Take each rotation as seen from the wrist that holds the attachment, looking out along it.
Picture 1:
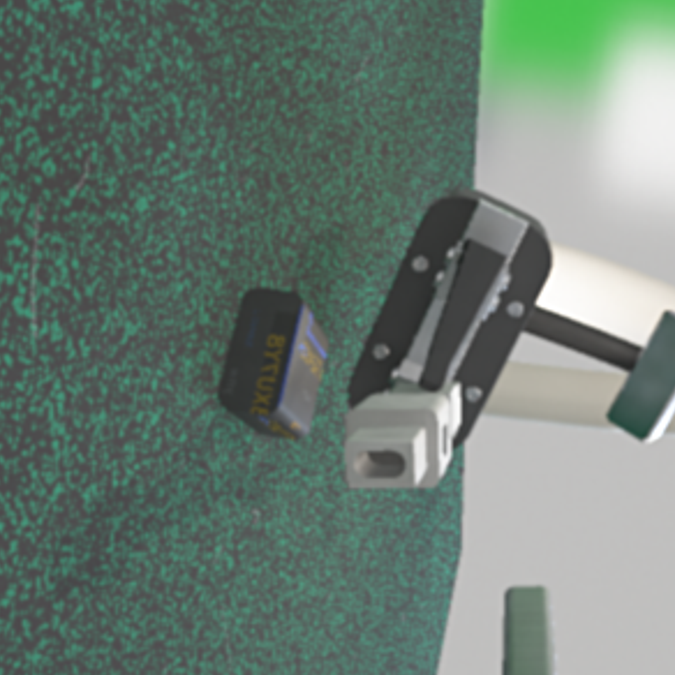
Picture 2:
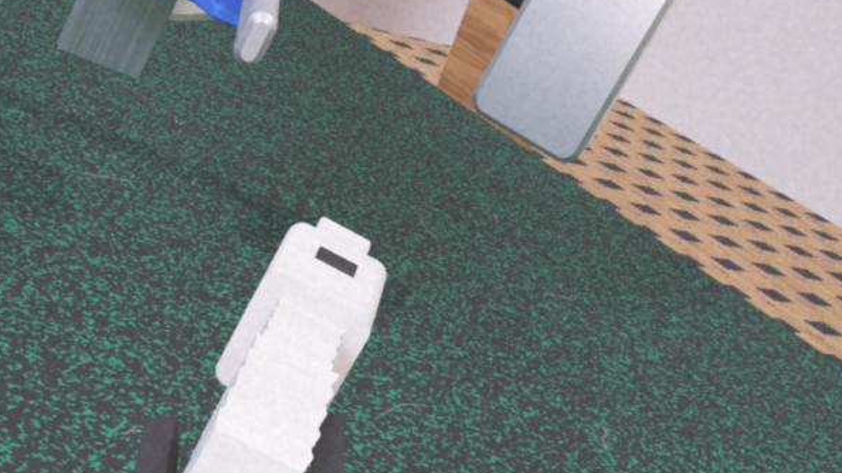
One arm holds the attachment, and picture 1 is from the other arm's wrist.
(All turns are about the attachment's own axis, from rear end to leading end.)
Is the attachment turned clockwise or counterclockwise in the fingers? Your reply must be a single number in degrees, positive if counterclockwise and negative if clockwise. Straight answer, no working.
-27.1
